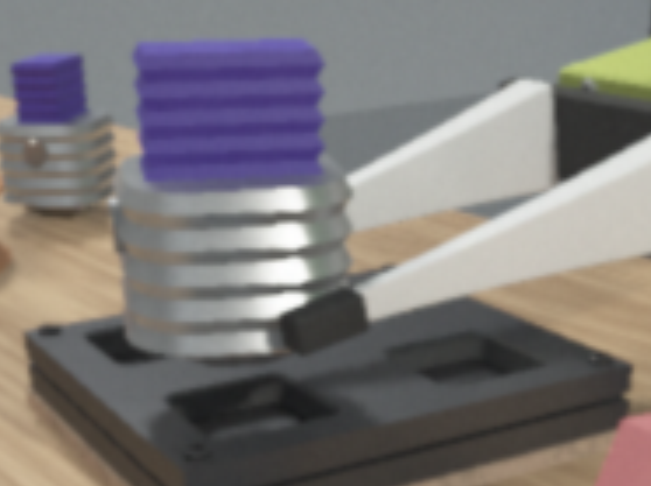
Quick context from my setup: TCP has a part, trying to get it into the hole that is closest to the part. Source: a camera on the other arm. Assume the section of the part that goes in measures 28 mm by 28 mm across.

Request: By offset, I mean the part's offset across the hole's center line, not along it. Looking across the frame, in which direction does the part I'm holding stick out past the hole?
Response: To the left.
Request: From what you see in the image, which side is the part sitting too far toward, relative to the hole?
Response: The left
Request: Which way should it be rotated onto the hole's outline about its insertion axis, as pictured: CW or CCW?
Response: CCW
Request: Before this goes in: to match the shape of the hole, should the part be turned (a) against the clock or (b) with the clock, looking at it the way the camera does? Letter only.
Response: a
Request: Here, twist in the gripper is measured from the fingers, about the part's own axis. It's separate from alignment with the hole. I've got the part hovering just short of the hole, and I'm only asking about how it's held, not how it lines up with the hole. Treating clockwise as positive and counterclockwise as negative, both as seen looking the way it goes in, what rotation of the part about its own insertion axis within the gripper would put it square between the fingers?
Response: -19°
